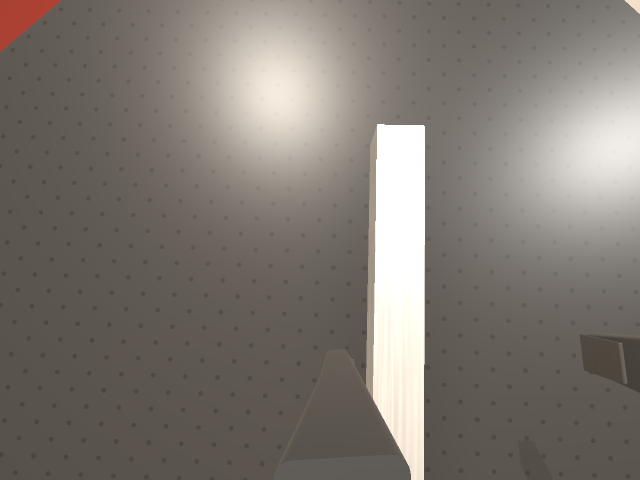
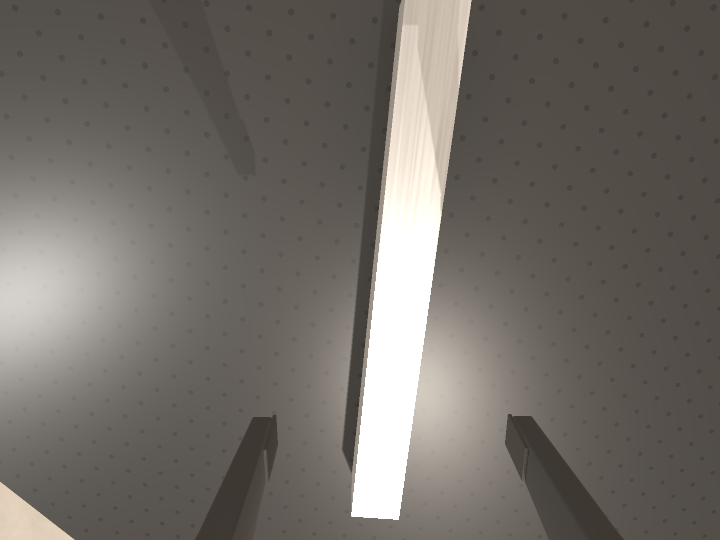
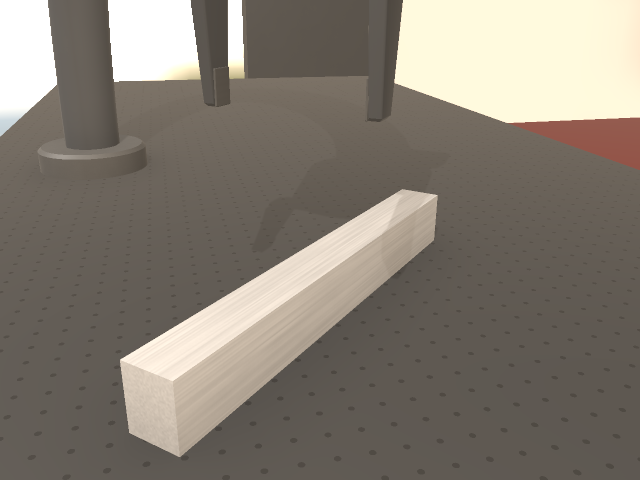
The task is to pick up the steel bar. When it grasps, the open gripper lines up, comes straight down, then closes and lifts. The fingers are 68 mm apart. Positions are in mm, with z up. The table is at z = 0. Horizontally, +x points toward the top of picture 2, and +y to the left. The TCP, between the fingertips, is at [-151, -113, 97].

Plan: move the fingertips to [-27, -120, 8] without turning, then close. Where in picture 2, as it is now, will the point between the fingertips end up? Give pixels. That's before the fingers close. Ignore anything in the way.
[399, 23]

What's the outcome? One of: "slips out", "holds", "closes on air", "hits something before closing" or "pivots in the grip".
pivots in the grip

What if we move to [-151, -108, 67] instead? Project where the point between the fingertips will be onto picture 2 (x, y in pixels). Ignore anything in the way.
[372, 378]

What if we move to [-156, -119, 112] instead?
[417, 478]

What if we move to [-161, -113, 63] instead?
[385, 394]

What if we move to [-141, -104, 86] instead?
[362, 379]
